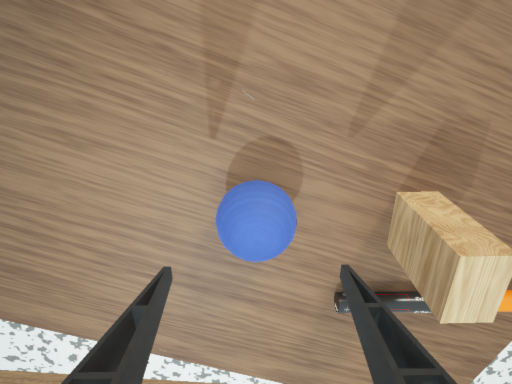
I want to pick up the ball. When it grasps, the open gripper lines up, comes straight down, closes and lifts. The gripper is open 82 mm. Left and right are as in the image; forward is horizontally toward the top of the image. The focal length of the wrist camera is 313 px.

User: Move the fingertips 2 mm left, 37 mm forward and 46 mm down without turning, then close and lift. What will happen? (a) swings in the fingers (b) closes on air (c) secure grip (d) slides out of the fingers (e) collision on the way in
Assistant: b
